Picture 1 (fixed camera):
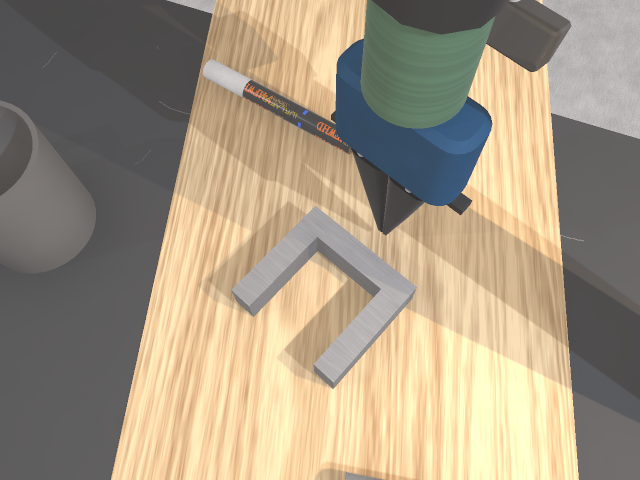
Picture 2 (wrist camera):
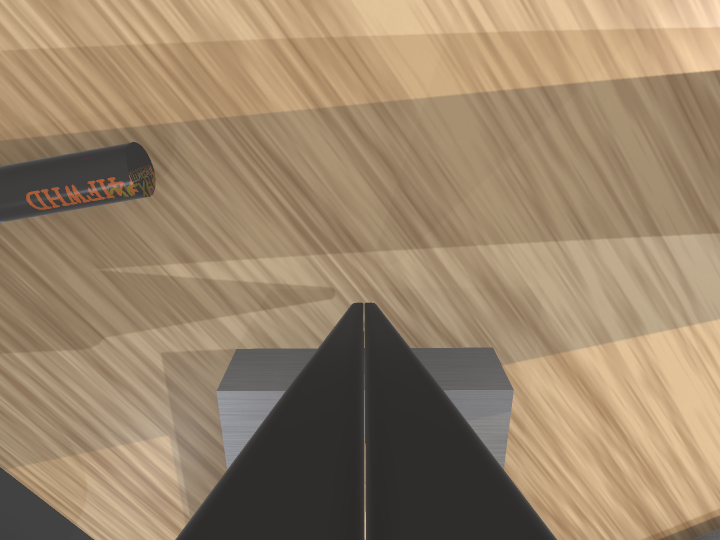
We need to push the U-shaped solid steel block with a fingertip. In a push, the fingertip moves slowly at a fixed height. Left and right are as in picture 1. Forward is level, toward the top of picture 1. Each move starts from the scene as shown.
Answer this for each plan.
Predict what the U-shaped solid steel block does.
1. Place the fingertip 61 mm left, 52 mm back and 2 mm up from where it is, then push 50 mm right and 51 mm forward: It slides, and turns clockwise by about 5° (seen from above).
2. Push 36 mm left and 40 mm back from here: It slides along with almost no turn.
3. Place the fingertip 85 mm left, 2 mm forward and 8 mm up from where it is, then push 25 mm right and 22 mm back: It slides along with almost no turn.
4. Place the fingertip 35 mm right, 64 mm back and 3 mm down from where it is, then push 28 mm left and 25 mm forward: It slides, and turns counterclockwise by about 10° (seen from above).
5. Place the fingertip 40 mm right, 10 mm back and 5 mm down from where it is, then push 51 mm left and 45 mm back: It slides, and turns clockwise by about 15° (seen from above).
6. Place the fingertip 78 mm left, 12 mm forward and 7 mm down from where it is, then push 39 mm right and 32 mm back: It slides, and turns clockwise by about 10° (seen from above).
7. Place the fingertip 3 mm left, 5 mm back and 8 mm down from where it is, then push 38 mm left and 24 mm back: It slides, and turns counterclockwise by about 5° (seen from above).
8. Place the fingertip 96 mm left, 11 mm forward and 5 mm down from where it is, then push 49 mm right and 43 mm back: It slides along with almost no turn.
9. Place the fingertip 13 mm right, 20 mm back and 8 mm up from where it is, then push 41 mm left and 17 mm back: It slides along with almost no turn.
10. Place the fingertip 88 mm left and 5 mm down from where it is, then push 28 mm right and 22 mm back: It slides along with almost no turn.
